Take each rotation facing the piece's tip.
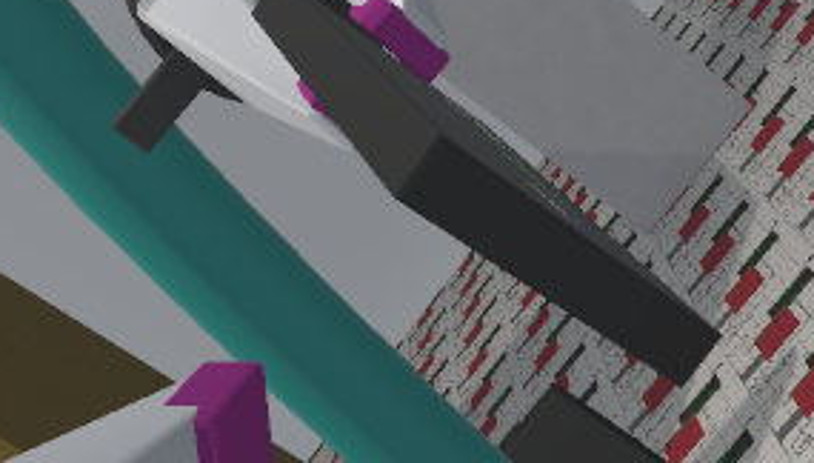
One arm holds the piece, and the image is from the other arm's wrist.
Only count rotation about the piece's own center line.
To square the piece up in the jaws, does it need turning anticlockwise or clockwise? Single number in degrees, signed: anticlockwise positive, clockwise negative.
-5
